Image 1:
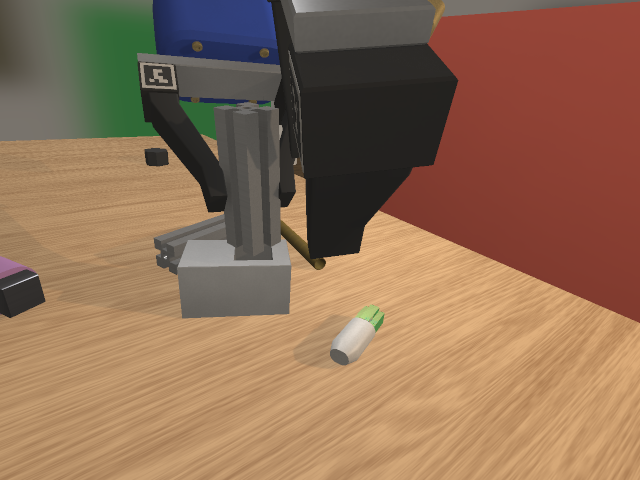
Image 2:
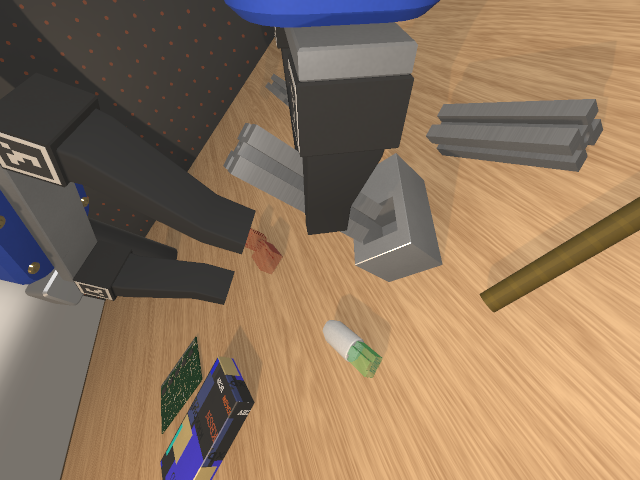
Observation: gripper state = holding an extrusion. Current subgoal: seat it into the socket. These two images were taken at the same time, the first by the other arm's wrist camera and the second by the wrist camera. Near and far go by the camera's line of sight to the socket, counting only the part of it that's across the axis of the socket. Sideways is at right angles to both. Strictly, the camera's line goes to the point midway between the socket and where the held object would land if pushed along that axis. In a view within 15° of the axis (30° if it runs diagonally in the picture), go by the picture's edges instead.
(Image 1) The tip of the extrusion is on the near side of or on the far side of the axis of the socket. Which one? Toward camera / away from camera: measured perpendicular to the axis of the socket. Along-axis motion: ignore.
Near side
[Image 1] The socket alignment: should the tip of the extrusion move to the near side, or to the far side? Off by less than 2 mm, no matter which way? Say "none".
Far side
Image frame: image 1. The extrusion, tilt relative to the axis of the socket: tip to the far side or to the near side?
Far side
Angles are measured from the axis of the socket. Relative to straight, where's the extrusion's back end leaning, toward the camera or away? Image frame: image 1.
It's leaning toward the camera.
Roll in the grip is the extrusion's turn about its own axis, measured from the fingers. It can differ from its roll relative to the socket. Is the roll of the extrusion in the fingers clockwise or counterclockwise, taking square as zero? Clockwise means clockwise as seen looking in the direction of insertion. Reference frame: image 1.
Counterclockwise
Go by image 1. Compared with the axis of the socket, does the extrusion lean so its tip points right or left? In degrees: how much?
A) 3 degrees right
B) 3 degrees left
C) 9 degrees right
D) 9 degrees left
A
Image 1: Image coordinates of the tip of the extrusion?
(254, 242)
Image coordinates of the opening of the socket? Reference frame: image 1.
(253, 251)
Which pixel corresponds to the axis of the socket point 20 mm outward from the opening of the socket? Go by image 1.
(253, 217)
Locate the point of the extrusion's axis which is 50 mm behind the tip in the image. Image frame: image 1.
(248, 149)
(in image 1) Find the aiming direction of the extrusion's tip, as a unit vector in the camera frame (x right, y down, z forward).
[-0.04, 0.86, 0.50]
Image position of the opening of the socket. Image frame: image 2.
(377, 220)
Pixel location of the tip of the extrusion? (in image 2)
(361, 218)
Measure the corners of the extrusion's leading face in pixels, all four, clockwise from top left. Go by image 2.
(361, 196), (383, 206), (361, 243), (342, 229)
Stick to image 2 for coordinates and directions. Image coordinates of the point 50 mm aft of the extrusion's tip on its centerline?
(278, 170)
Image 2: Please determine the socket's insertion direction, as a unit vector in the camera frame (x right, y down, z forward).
[0.70, 0.37, 0.61]
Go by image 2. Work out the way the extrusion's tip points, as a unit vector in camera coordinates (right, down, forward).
[0.77, 0.37, 0.53]
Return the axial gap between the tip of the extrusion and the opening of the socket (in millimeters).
8 mm
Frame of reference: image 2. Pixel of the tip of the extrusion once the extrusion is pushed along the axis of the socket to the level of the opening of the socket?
(370, 225)
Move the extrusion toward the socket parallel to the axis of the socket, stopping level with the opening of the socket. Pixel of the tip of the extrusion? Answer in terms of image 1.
(254, 255)
